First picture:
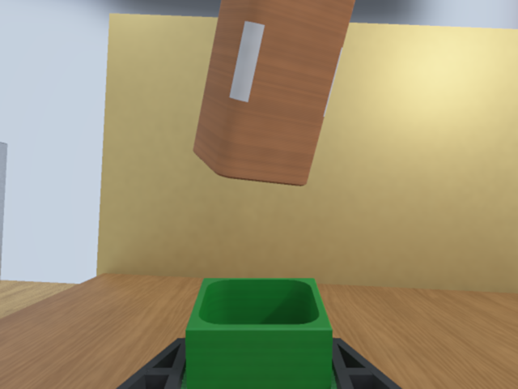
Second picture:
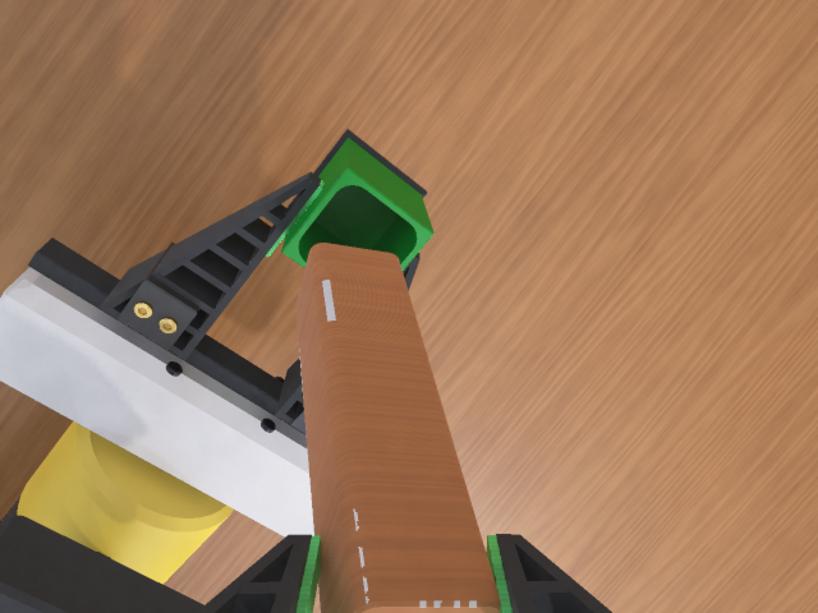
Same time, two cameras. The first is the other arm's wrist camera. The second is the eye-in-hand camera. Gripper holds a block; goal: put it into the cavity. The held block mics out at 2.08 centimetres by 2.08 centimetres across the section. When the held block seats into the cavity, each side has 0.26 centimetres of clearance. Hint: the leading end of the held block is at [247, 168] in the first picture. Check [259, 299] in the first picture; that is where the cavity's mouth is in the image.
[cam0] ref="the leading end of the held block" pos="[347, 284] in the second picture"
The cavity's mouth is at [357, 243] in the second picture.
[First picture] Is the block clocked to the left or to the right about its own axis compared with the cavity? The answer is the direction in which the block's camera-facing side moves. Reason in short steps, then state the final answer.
Across its tip, its midline runs from [204, 162] to [287, 173]
Matched to the cavity, that would run from [202, 158] to [291, 178]
So it's rolled about 24° to the right
=> right
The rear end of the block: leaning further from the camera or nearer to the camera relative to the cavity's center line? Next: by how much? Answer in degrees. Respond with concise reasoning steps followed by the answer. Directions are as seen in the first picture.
If it were straight, the block would be seen about 84° from end-on
It's seen about 77° from end-on
Its rear end leans 84 - 77 = 7° nearer to the camera, so its tip points further from the camera
=> 7° nearer
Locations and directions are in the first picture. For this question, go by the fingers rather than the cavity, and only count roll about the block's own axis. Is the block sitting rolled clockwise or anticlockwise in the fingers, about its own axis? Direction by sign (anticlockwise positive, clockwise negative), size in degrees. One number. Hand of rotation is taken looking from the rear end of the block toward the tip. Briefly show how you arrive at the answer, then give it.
Across its tip, its midline runs from [204, 162] to [287, 173]
Square in the fingers, that would run from [210, 166] to [280, 169]
So it's rolled about 16° clockwise
=> -16
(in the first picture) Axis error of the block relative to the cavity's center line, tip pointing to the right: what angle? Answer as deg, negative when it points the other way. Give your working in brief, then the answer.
Tip at [247, 168]
30 mm back along its center line: [280, 24]
If it were straight, that would be at [247, 23]
The difference has a component of 32.7 px to the right
At about 4.93 px/mm, that's 32.7 / 4.93 = 6.6 mm
Its rear end leans asin(6.6 / 30) = 13° that way, so its tip points to the left
=> -13
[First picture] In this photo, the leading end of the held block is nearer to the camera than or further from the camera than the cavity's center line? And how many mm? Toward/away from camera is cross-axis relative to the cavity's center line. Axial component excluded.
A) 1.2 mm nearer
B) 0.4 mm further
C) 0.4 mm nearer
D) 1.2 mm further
A
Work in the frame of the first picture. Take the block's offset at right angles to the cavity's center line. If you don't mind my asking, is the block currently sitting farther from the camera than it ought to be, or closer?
closer
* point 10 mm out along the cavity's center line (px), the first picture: [259, 257]
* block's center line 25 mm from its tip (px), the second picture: [360, 355]
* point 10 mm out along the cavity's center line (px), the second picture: [358, 256]
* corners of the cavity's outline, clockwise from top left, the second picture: [348, 176], [425, 235], [366, 304], [290, 251]
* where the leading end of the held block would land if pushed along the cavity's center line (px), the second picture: [347, 241]
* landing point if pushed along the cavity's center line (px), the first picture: [248, 301]
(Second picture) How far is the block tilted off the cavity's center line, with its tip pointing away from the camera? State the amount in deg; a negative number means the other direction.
-13
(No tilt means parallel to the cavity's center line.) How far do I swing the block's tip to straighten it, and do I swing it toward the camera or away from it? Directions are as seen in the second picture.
13°, away from the camera
